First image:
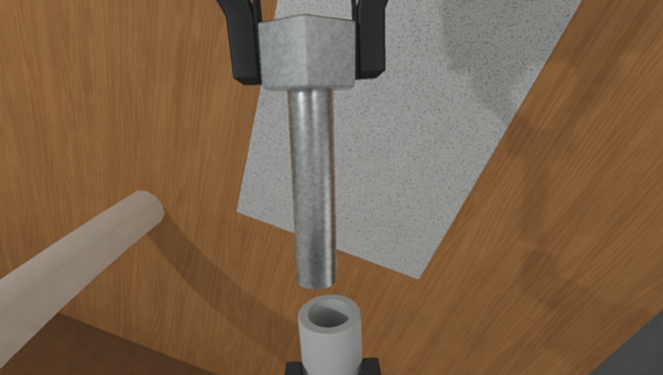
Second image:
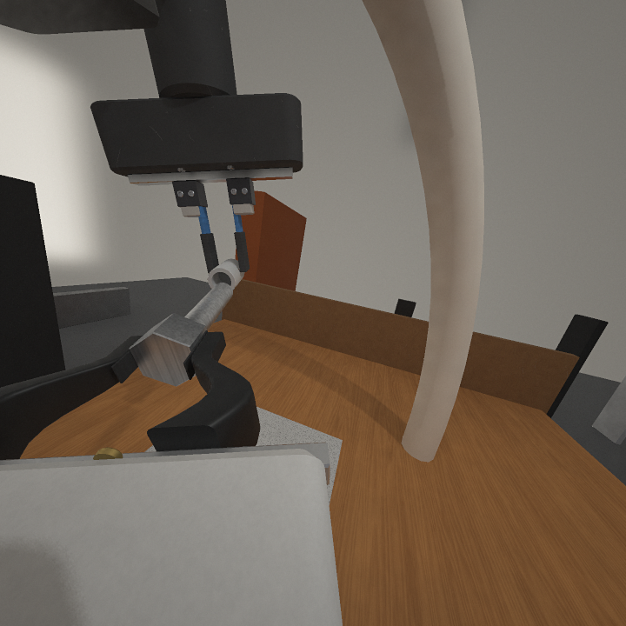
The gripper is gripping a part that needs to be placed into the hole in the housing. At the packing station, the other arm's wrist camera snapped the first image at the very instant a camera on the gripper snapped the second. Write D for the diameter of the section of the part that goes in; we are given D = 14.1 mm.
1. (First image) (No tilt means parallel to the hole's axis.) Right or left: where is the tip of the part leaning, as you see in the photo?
left

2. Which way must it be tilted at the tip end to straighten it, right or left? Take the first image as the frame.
right

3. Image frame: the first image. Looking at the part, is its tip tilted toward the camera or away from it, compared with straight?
toward

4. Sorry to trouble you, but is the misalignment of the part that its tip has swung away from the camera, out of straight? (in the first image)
No

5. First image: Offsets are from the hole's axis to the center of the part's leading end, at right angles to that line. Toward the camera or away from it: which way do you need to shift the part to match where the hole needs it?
Toward

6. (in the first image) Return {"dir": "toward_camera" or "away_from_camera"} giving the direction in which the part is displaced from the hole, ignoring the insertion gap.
{"dir": "away_from_camera"}

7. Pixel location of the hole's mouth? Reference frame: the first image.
(329, 312)

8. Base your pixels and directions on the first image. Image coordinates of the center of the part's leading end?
(317, 278)

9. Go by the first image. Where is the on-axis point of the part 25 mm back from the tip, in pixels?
(314, 210)

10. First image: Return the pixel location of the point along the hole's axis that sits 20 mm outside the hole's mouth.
(326, 261)

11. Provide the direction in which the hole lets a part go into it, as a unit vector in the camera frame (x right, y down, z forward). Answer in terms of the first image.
[0.05, 0.96, 0.29]

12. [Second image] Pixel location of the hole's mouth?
(221, 281)

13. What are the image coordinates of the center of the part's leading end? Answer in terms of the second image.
(223, 291)

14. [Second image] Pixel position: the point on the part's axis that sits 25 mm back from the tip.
(211, 305)

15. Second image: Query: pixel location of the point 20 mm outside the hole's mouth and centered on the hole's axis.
(213, 289)

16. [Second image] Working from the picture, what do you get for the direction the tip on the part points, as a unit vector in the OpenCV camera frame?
[0.00, -0.48, 0.88]

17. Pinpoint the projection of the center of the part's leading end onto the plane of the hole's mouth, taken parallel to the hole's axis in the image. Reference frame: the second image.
(227, 287)

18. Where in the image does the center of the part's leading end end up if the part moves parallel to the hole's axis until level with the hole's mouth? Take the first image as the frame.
(318, 304)
